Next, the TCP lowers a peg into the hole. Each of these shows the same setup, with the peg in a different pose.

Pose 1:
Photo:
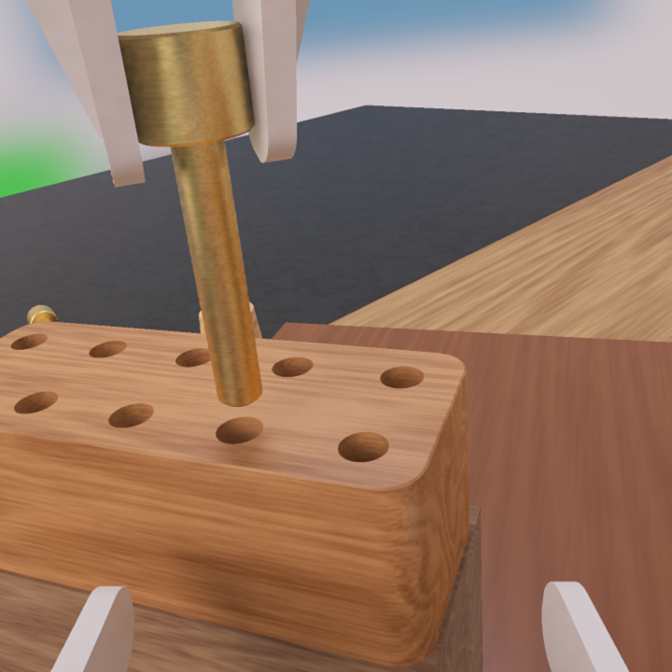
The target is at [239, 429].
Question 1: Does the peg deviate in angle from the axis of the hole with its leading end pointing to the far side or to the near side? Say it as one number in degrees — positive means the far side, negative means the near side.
2
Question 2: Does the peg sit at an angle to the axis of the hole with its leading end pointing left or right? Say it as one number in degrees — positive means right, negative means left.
-1
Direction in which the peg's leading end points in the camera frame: [0.08, 0.88, 0.47]

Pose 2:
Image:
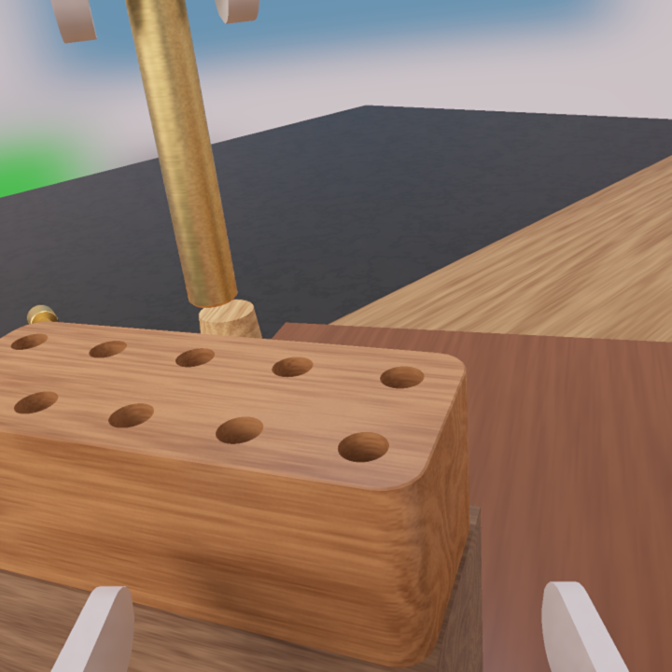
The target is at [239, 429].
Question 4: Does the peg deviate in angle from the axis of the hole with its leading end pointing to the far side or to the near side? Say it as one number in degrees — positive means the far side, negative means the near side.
0
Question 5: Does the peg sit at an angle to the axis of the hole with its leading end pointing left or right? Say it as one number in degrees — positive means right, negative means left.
0
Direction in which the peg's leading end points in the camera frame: [0.10, 0.89, 0.44]

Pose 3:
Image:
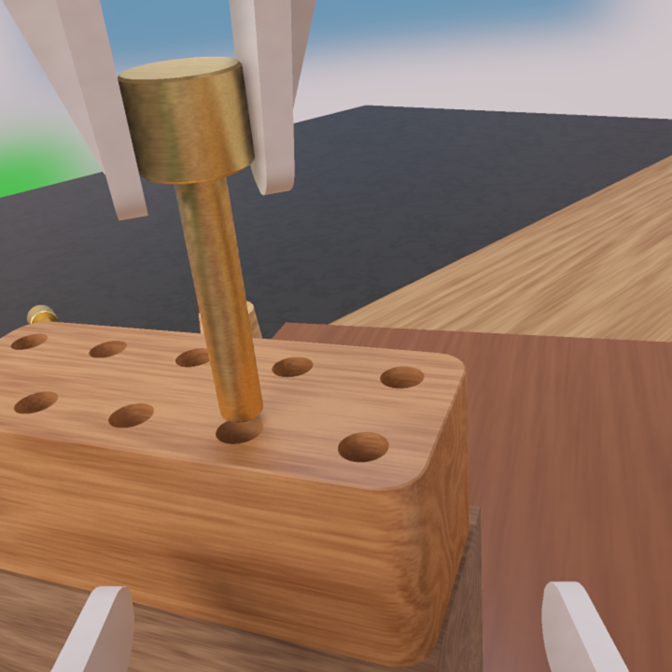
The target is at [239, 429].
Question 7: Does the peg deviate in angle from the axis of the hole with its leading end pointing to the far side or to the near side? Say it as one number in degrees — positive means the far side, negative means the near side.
4
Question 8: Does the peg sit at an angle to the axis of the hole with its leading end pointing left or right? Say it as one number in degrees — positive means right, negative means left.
0
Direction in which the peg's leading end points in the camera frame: [0.08, 0.86, 0.50]

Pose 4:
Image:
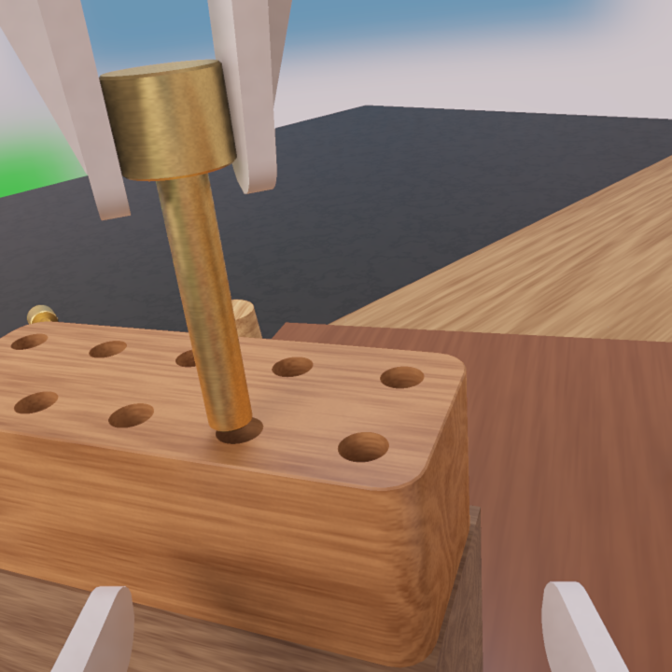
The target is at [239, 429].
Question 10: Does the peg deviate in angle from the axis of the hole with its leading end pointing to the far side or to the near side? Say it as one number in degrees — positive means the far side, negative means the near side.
0
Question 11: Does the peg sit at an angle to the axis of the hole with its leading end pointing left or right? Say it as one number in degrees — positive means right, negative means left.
0
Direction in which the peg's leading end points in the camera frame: [0.10, 0.89, 0.44]

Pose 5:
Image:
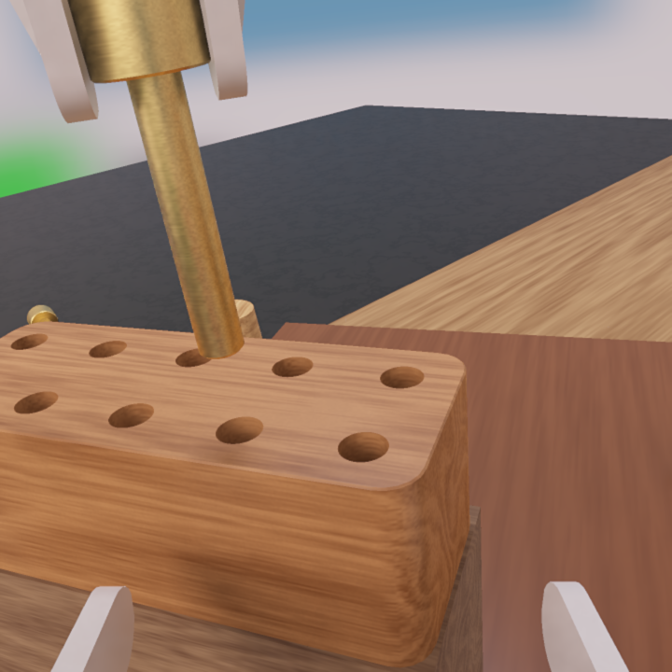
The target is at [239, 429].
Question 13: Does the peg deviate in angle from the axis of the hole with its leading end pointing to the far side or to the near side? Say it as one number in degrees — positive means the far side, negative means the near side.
0
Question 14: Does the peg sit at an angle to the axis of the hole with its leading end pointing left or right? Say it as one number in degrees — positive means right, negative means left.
3
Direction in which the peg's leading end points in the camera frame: [0.15, 0.88, 0.45]

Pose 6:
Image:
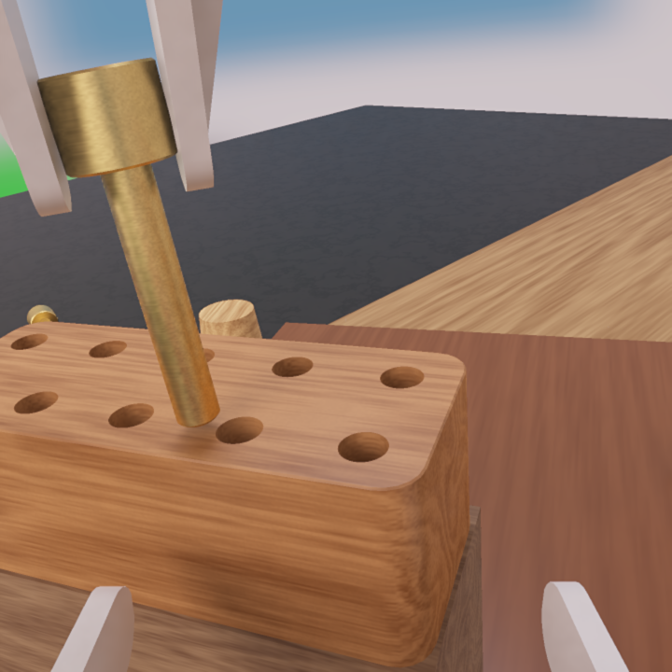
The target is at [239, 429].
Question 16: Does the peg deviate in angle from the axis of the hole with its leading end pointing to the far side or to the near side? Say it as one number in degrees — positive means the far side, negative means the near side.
-4
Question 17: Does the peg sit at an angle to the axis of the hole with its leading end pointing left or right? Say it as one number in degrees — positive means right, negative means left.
4
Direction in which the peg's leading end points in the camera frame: [0.18, 0.90, 0.39]

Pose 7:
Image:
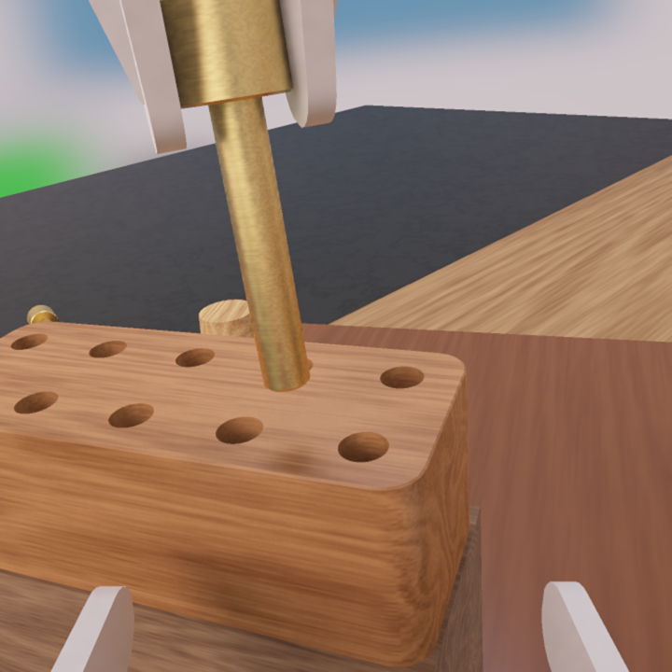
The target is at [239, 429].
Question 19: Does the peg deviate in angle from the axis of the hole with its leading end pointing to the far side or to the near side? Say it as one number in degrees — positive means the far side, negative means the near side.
-6
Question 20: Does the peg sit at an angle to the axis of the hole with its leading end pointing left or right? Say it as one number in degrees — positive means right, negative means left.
1
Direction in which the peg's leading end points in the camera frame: [0.14, 0.93, 0.35]

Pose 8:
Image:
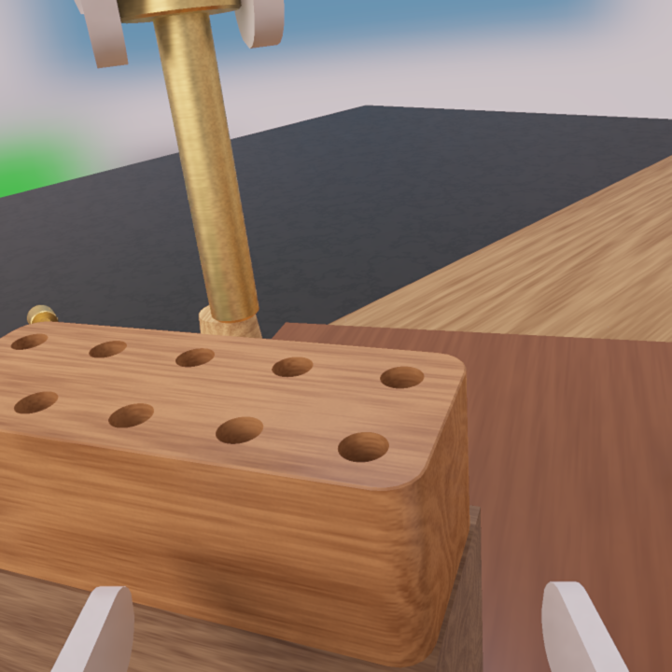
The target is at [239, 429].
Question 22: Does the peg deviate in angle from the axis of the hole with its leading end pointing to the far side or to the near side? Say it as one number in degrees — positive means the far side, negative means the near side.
-3
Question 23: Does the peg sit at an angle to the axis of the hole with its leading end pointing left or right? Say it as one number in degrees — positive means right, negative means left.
0
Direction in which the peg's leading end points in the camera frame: [0.11, 0.91, 0.39]
